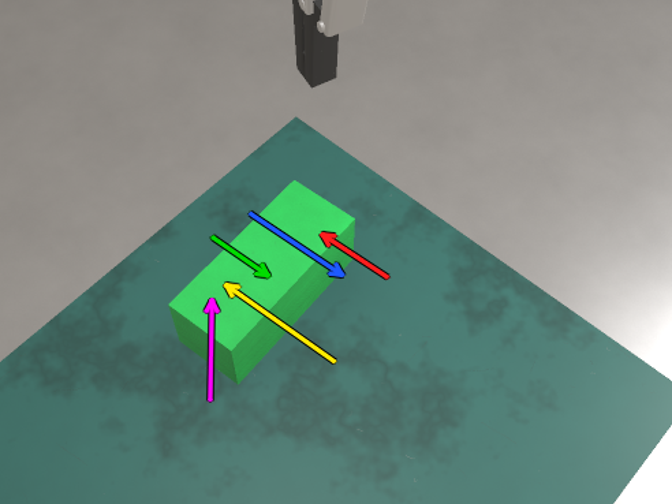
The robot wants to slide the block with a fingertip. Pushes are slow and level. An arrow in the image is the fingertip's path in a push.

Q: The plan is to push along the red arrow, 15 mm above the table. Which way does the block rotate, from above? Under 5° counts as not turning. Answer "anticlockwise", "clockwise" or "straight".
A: anticlockwise
